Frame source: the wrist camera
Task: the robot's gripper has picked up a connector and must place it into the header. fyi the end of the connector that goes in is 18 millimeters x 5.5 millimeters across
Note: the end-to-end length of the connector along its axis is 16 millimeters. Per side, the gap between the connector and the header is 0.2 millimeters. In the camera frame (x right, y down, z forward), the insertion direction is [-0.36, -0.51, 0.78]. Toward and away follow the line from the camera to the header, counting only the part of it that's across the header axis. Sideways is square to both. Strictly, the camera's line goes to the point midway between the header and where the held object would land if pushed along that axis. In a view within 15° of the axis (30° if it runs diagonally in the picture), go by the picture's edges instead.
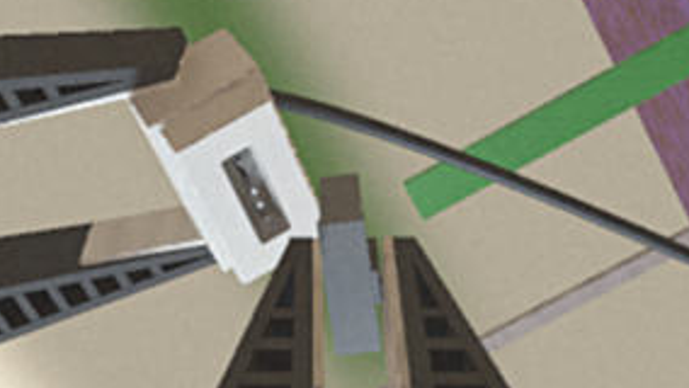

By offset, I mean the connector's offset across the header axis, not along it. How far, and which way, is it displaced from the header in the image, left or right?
7.3 mm right
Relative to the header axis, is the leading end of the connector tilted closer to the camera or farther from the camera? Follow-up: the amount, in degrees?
farther, 17.3 deg
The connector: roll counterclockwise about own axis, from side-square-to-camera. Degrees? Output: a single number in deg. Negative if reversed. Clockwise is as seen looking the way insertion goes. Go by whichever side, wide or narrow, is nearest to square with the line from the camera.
4.4
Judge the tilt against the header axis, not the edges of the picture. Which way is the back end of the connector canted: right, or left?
It's canted left.
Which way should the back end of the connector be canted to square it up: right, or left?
It should be canted right.
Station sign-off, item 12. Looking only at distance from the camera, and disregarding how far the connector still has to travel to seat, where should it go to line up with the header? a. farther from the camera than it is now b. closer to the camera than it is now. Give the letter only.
a
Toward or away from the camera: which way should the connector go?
Away from the camera
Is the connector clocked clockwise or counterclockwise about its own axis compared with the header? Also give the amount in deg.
clockwise, 14.0 deg
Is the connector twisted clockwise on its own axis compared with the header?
yes
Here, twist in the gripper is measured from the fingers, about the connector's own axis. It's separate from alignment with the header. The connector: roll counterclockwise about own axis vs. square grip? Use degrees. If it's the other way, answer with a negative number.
7.4
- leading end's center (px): [346, 231]
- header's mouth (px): [257, 196]
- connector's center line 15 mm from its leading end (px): [349, 284]
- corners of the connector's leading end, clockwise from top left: [318, 176], [358, 171], [373, 284], [335, 288]
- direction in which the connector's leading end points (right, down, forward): [0.03, -0.46, 0.89]
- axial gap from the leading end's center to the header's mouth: 23.5 mm
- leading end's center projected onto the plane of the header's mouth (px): [284, 156]
